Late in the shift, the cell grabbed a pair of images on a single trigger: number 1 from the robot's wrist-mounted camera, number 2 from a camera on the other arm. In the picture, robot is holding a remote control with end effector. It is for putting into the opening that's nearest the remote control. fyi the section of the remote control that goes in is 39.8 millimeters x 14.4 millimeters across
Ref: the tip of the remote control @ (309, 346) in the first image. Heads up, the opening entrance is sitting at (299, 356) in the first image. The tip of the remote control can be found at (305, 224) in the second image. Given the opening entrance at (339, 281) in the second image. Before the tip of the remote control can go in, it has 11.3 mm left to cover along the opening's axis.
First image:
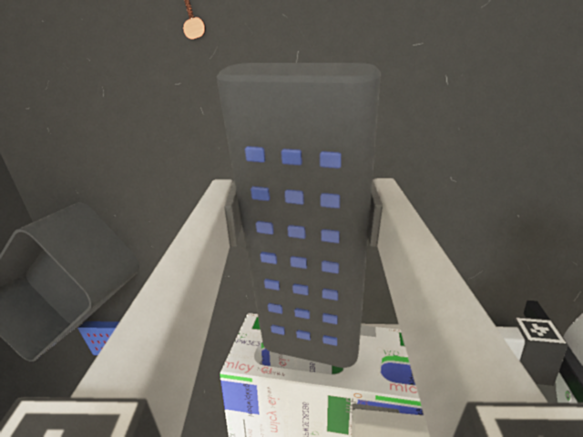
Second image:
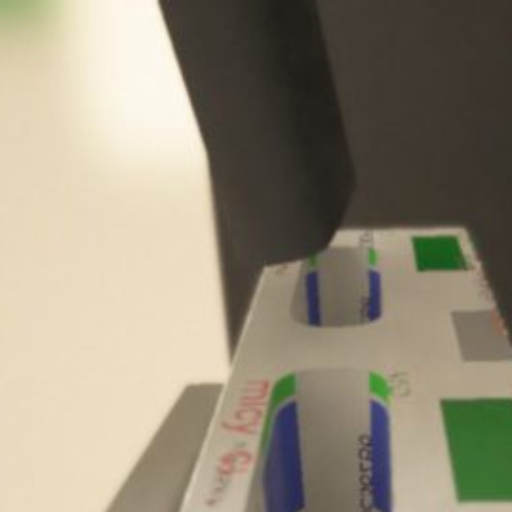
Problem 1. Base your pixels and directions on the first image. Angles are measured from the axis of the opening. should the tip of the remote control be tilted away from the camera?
no
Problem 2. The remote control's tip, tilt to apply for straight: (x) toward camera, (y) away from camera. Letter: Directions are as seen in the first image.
x
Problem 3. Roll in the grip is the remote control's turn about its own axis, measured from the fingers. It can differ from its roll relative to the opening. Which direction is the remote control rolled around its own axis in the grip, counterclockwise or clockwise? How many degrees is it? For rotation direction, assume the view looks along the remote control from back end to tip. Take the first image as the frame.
clockwise, 15°
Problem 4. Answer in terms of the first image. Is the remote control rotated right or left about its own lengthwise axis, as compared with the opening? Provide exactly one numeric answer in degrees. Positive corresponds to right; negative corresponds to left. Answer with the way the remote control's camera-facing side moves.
-6
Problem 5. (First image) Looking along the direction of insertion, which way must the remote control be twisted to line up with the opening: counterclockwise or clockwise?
counterclockwise
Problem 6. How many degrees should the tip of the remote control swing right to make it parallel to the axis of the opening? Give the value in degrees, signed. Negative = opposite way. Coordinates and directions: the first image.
-2
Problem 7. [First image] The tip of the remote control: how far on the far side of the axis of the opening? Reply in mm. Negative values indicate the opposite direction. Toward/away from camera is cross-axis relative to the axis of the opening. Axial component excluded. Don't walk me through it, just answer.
-6
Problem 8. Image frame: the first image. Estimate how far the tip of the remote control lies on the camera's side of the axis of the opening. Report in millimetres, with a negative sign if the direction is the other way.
6
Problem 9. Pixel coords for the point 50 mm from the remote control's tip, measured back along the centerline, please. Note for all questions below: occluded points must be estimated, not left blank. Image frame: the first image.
(305, 254)
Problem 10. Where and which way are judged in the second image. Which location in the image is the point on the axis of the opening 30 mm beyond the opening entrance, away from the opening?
(331, 90)
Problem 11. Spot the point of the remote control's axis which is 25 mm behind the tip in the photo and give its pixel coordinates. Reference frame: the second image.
(259, 51)
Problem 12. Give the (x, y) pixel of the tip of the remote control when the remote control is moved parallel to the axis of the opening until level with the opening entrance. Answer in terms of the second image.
(310, 292)
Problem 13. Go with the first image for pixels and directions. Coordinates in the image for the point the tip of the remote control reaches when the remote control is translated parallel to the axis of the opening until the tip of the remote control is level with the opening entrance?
(309, 366)
